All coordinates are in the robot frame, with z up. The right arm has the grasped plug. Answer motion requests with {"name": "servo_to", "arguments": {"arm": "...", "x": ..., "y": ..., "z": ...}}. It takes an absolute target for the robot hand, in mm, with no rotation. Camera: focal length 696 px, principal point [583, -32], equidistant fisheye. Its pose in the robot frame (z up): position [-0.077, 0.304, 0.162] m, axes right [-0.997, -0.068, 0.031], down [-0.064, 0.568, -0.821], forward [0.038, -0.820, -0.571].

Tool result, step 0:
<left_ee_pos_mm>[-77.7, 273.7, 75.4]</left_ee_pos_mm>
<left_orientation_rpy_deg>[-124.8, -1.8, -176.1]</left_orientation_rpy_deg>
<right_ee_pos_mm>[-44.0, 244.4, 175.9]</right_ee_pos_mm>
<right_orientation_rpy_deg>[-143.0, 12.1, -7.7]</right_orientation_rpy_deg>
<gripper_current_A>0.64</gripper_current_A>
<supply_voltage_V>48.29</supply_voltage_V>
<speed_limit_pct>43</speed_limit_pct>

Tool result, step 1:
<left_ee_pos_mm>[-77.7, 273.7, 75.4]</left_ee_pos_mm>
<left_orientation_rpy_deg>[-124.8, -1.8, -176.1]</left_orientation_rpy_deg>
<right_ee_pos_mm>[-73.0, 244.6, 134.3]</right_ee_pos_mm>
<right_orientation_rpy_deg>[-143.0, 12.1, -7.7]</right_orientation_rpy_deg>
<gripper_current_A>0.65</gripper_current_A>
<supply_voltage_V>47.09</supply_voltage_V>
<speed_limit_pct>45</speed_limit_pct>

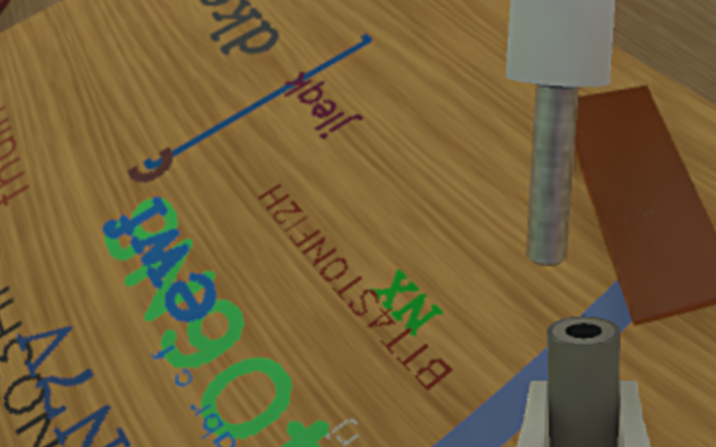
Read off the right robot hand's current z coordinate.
134.3 mm
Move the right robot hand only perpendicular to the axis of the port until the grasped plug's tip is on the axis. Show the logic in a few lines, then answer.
Now at [-73.0, 244.6, 134.3]
Move by [-3.3, -7.0, -5.3]
x: -73.0 - 3.3 = -76.3
y: 244.6 - 7.0 = 237.6
z: 134.3 - 5.3 = 129.0
Answer: {"name": "servo_to", "arguments": {"arm": "right", "x": -76.3, "y": 237.6, "z": 129.0}}
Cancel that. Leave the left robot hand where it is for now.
{"name": "servo_to", "arguments": {"arm": "left", "x": -77.7, "y": 273.7, "z": 75.4}}
